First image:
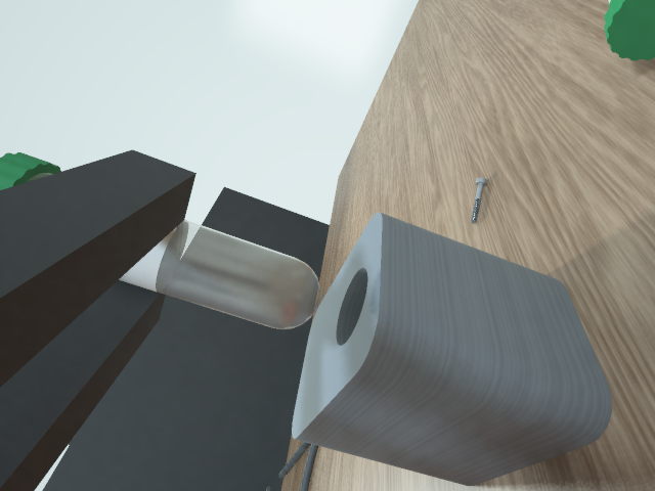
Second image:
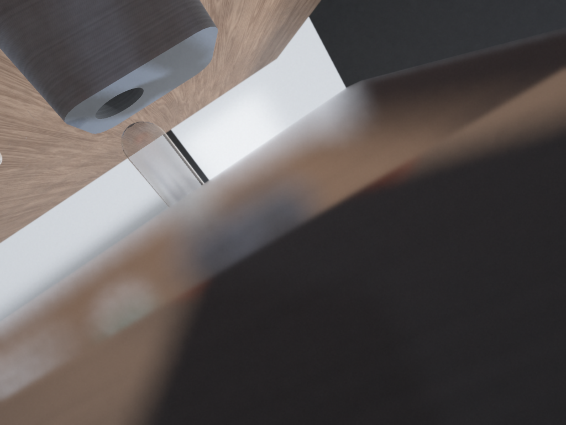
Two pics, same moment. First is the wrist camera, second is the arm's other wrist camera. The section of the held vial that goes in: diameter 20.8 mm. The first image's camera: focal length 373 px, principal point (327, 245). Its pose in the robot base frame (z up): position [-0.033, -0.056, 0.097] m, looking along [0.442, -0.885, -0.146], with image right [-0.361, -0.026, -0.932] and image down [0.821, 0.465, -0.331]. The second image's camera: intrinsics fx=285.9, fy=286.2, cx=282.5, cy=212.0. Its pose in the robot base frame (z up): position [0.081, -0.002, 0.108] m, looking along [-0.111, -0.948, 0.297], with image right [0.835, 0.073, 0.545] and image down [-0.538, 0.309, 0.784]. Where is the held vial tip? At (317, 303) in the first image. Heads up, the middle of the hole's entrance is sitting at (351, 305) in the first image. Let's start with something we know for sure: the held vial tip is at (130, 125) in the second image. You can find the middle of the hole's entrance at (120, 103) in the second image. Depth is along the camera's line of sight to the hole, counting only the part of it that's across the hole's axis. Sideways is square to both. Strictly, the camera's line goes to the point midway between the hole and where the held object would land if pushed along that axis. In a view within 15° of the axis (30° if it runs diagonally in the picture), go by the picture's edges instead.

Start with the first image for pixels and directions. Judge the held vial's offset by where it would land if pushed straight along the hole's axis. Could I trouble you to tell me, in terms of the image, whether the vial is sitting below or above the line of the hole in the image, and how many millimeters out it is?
Below, 2.4 mm
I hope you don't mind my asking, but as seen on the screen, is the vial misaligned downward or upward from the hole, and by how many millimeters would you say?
Downward, 2.4 mm
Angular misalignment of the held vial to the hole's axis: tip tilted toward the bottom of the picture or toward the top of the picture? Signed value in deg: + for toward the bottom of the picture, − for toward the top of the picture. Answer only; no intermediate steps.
0.0
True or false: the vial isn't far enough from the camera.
True
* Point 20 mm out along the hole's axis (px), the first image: (289, 285)
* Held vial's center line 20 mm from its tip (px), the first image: (251, 281)
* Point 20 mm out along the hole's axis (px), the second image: (149, 140)
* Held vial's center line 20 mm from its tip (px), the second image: (160, 162)
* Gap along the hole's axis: 11.0 mm
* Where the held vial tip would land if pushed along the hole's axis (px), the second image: (113, 104)
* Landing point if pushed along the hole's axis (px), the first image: (352, 314)
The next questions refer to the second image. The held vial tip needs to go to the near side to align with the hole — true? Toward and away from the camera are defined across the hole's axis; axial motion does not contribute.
No
